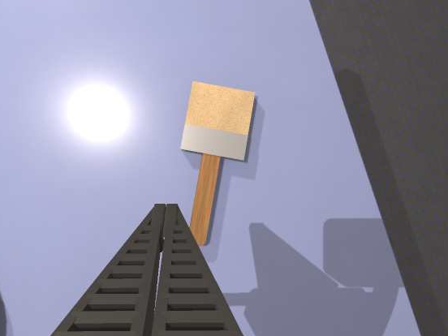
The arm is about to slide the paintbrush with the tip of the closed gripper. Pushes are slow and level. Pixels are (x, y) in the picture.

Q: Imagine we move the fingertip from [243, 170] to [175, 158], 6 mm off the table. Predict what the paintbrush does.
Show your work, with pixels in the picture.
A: In the picture, it goes mostly left.
The center of mass is at [213, 145].
The push's line passes below the center of mass.
Pushing left, below the center of mass, turns it clockwise.
Answer: It slides, and turns clockwise by about 40° (seen from above).
